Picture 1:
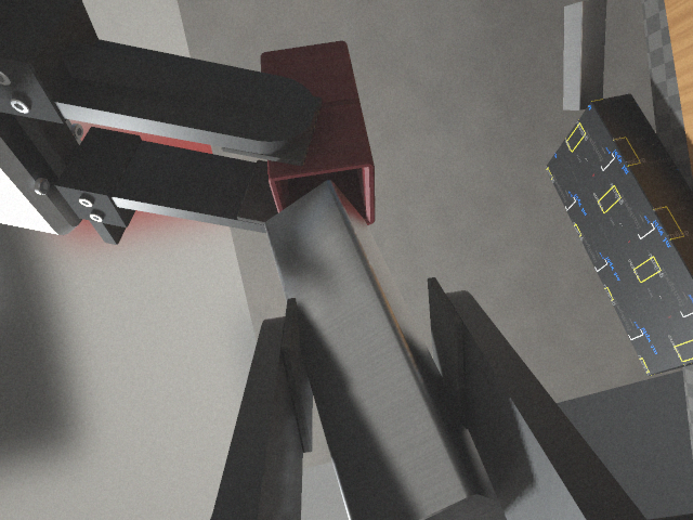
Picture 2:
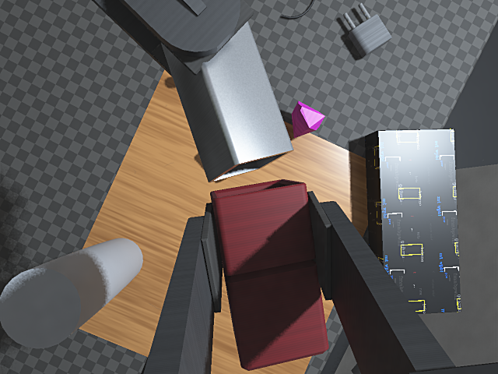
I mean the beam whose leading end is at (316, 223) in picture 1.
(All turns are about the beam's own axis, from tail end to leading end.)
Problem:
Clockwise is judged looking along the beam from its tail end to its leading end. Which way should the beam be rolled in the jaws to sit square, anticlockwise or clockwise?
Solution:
clockwise
